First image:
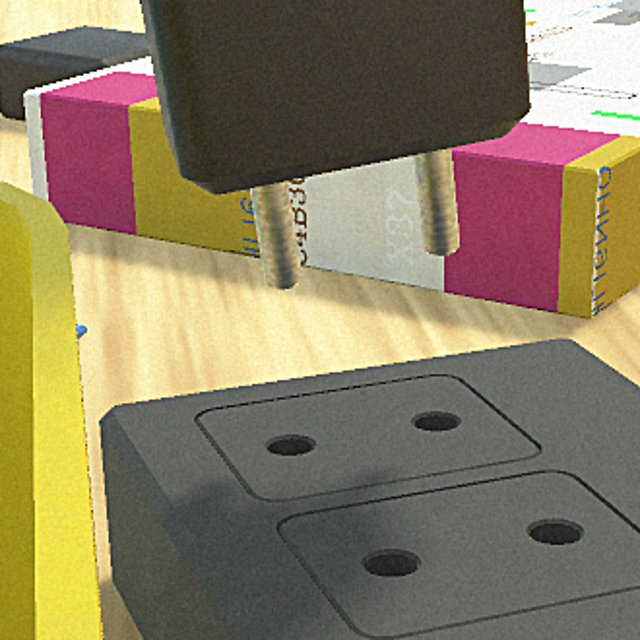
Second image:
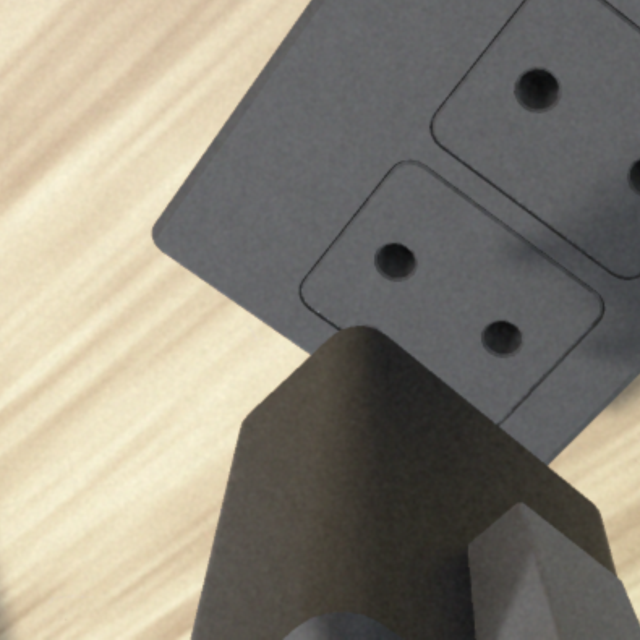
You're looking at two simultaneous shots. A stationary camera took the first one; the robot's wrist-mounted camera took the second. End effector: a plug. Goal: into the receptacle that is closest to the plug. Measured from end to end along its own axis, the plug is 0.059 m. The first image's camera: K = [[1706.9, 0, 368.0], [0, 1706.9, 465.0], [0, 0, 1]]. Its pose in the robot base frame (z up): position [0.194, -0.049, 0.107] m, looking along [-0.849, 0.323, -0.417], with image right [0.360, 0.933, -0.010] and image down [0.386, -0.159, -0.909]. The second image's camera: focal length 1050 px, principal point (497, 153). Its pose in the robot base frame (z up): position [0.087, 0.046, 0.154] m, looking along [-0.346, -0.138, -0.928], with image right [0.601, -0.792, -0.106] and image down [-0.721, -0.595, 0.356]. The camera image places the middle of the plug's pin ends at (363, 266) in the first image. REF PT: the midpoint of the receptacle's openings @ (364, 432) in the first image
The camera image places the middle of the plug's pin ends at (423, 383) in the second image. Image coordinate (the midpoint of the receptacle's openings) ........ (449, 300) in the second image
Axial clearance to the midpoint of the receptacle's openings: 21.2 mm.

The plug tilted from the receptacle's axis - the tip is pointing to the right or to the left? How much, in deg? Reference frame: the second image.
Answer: left, 10.7 deg
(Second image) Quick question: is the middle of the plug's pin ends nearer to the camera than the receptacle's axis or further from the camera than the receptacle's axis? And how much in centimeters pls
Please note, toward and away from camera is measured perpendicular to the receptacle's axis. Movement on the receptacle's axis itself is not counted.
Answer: nearer, 0.01 cm
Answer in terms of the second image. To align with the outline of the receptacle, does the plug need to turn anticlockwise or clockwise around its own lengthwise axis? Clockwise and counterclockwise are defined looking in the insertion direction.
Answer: anticlockwise
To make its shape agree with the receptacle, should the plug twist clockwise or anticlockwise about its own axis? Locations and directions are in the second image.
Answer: anticlockwise
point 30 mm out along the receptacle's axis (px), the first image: (361, 192)
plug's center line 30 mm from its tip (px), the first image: (331, 17)
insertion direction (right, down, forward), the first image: [0.01, 0.91, 0.42]
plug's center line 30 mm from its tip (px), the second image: (430, 558)
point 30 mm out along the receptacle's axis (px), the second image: (411, 427)
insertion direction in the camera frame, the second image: [0.11, -0.36, 0.93]
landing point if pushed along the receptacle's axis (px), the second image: (449, 299)
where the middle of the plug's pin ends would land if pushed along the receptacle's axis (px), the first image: (365, 432)
